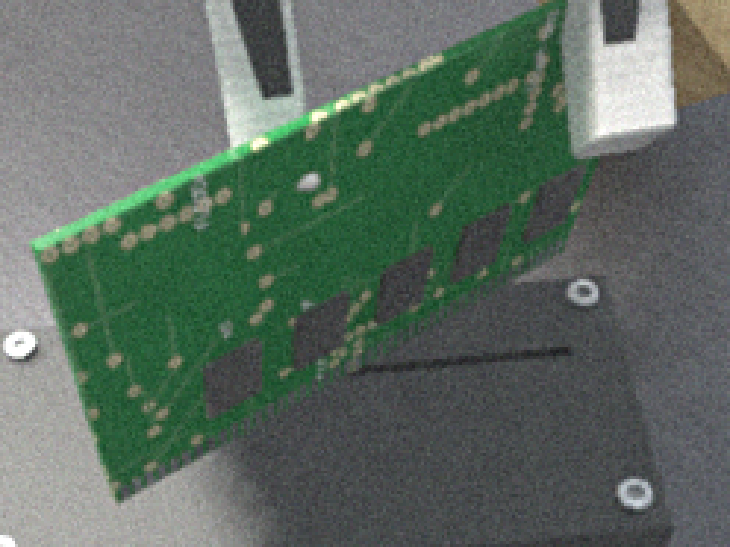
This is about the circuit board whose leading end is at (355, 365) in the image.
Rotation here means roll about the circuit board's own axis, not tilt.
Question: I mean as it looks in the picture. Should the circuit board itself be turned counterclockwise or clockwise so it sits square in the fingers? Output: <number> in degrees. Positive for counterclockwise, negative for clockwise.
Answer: -26
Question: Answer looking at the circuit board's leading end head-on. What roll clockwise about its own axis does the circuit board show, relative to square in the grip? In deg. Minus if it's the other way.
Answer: 26
